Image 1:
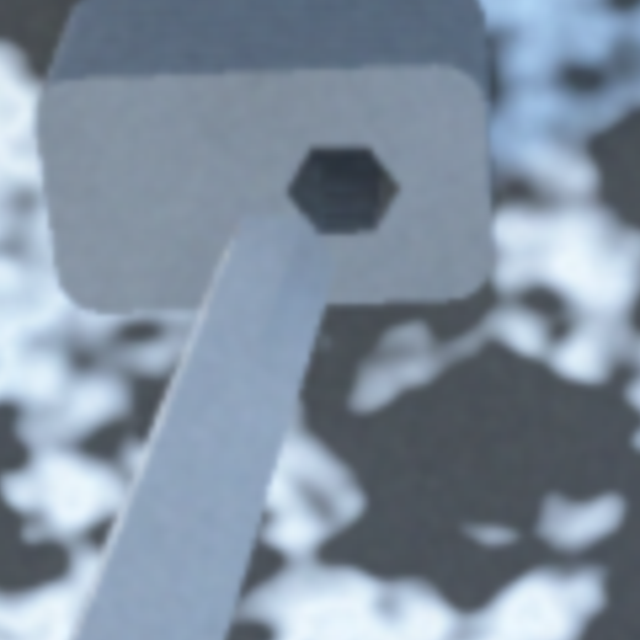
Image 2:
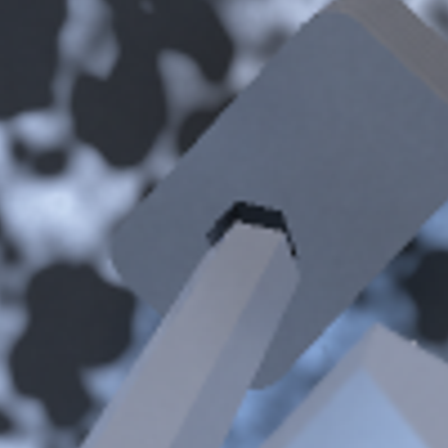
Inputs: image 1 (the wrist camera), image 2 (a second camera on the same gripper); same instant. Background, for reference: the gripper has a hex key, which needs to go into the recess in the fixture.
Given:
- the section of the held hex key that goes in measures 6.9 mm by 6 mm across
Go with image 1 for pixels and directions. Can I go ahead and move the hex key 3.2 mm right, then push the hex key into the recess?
Not yet. Swing the hex key's back end 5° right and 3° farther from the camera, pivoting on its tip. Then make that move, and guide it straight in.
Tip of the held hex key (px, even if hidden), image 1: (279, 259)
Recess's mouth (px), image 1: (342, 190)
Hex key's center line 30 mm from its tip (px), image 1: (176, 553)
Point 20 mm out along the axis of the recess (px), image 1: (322, 370)
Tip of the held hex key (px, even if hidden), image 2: (252, 266)
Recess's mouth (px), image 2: (251, 245)
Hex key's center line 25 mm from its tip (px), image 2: (180, 396)
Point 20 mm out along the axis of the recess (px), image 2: (168, 334)
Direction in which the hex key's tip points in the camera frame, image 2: [0.02, -0.08, 1.00]
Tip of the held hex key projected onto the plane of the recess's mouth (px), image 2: (288, 226)
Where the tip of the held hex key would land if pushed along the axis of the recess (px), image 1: (292, 177)

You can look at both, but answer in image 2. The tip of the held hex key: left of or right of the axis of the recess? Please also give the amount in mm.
Right, 2.9 mm

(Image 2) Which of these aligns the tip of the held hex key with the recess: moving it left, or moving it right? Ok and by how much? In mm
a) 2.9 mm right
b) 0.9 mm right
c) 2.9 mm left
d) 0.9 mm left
c
